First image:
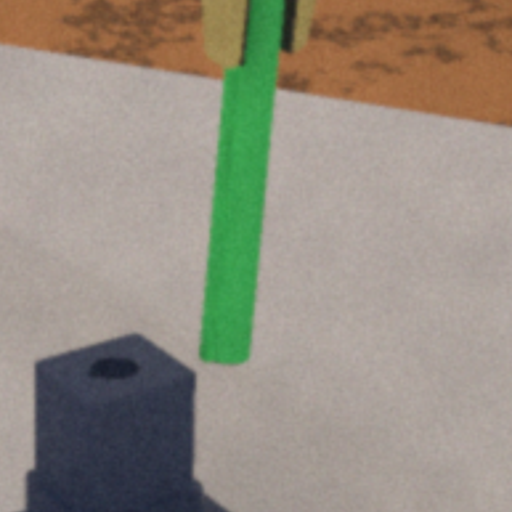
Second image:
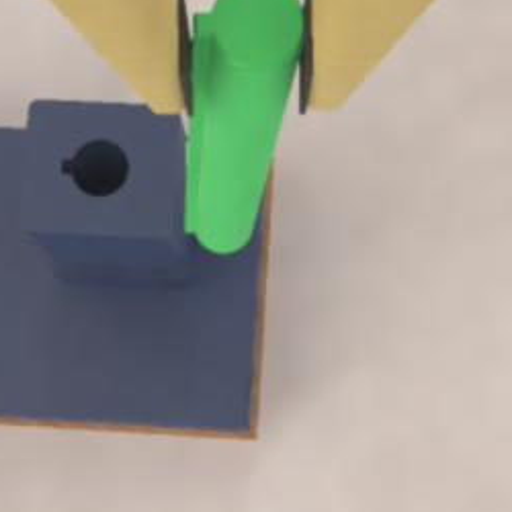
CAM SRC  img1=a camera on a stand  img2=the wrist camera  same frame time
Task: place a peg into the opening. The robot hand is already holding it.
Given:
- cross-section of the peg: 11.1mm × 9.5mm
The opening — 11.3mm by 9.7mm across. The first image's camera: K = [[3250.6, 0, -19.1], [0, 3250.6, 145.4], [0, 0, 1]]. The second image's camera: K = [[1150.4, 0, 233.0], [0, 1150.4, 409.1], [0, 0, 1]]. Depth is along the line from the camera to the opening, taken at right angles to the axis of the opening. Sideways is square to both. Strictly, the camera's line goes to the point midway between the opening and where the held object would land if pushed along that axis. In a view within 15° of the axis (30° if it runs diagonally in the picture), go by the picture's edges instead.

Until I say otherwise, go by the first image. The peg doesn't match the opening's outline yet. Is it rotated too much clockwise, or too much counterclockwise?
It's rotated too much counterclockwise.

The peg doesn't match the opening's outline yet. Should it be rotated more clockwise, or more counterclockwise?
It should be rotated more clockwise.

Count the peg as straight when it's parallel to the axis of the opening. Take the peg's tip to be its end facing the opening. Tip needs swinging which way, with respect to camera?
Away from the camera.

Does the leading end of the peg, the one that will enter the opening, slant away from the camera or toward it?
toward

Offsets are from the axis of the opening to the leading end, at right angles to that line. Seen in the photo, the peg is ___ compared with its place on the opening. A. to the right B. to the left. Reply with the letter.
A

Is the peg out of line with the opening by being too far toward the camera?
No

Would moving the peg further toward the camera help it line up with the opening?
Yes

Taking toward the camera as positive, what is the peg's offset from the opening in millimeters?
-4.8 mm

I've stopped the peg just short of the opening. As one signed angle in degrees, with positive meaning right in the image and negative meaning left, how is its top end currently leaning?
4°
